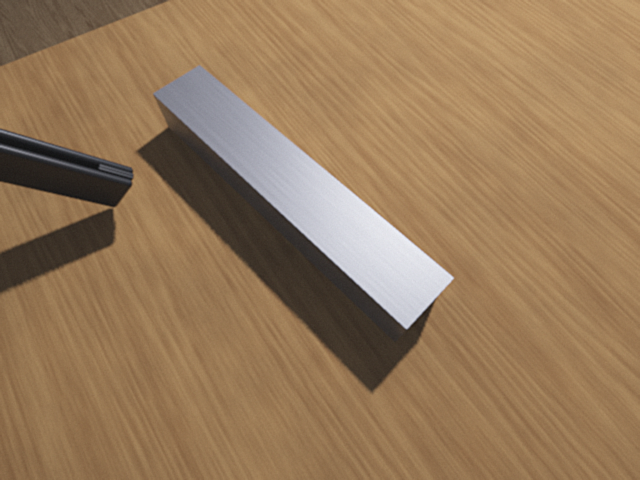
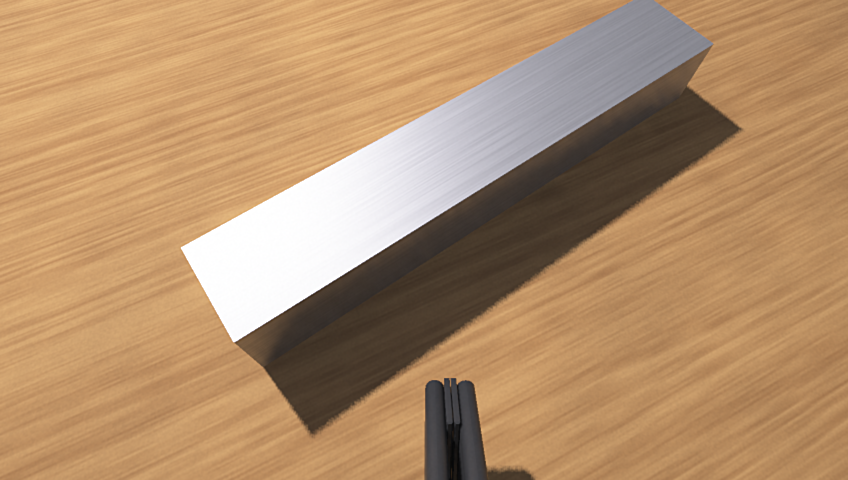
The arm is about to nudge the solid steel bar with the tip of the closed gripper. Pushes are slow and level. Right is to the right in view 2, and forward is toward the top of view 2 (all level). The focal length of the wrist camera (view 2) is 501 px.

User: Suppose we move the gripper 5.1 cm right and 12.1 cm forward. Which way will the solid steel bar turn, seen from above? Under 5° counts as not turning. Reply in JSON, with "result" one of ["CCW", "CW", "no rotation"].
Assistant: {"result": "CCW"}
